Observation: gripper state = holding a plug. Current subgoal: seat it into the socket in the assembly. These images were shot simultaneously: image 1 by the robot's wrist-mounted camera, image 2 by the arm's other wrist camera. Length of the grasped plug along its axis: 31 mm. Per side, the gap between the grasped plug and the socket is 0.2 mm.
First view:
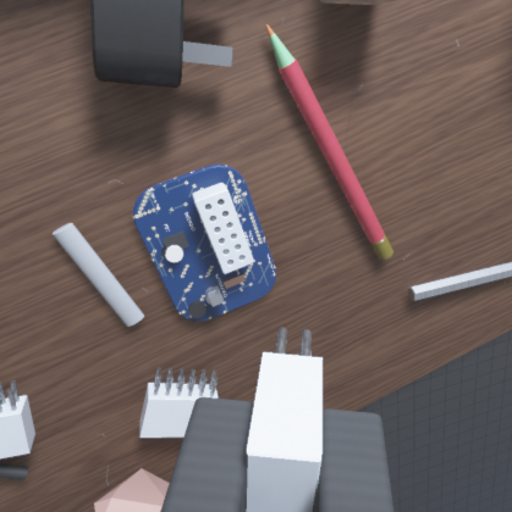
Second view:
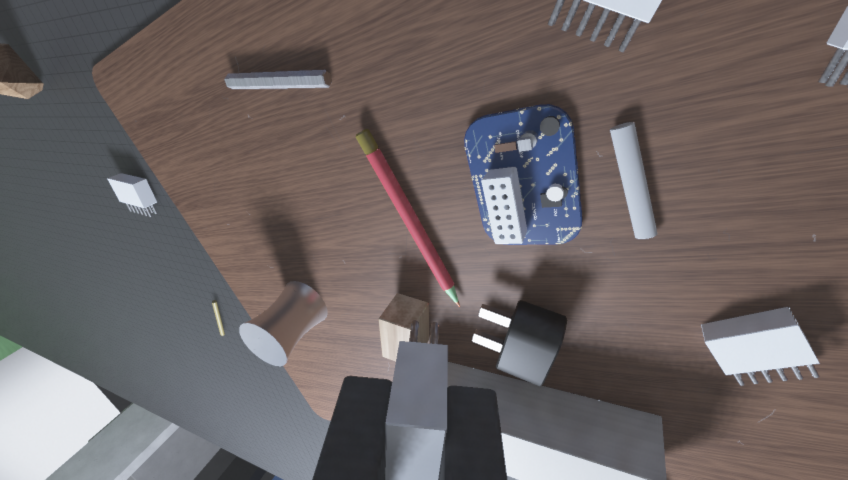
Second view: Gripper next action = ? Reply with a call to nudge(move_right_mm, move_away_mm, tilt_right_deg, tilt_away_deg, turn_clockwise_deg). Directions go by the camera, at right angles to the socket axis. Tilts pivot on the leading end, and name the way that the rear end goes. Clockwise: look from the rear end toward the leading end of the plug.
nudge(0.6, 0.7, -17, 13, -19)

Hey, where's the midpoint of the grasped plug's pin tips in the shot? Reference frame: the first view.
[290, 376]

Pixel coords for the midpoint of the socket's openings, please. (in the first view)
[225, 233]

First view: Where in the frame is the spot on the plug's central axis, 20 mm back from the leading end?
[283, 456]

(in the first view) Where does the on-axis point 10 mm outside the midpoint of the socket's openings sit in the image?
[230, 243]

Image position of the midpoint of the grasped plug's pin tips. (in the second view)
[421, 359]

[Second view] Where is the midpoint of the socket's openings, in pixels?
[502, 212]

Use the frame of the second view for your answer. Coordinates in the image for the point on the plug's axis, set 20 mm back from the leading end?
[416, 425]

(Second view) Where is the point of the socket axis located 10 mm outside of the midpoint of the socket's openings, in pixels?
[496, 223]

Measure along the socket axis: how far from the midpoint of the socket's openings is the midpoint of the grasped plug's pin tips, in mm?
88 mm

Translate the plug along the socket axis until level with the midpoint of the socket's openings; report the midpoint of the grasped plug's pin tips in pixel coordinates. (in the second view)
[501, 210]

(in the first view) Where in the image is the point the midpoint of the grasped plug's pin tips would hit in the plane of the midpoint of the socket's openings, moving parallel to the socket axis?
[226, 235]
